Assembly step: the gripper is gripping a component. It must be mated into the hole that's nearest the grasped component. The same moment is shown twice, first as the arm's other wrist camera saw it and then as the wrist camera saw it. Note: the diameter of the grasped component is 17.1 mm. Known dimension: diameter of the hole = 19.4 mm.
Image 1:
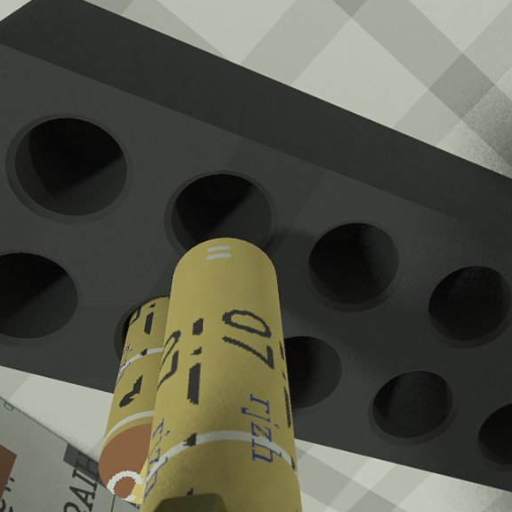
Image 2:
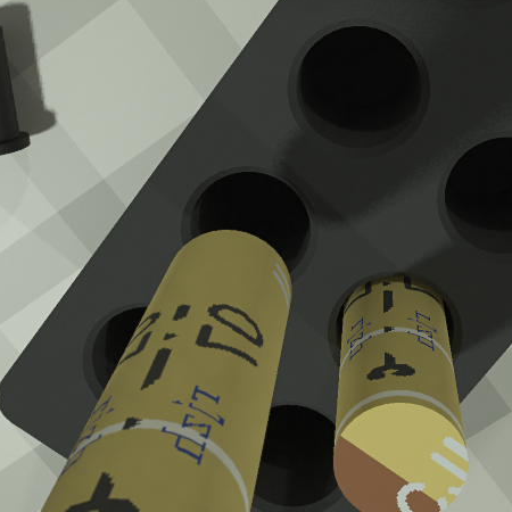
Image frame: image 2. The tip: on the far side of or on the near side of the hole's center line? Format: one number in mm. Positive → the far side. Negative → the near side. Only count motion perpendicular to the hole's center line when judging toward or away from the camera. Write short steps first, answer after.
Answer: Image 2: tip at [228, 289], hole at [249, 232]
Image 1: tip at [225, 283], hole at [222, 222]
Let g be the gap along the axis, d the offset away from image 2's camera, and s the offset to the right in image 2
s ≈ 0.0 mm
In image 2 it looks 8.1 mm out along the axis: 0.37 g + 0.93 d = 8.1
In image 1 it looks 10.3 mm out along the axis: 0.43 g - 0.05 d + 0.9 s = 10.3
Solving: g = 23.9 mm, d = -0.8 mm
Answer: -0.8
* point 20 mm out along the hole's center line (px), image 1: [220, 271]
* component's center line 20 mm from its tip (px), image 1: [224, 352]
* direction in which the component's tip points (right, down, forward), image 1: [-0.20, -0.39, 0.90]
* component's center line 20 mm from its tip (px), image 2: [203, 360]
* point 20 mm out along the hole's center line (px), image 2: [231, 282]
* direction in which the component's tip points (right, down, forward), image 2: [0.03, -0.22, 0.97]
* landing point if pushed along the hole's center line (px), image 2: [250, 227]
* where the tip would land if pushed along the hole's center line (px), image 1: [226, 222]
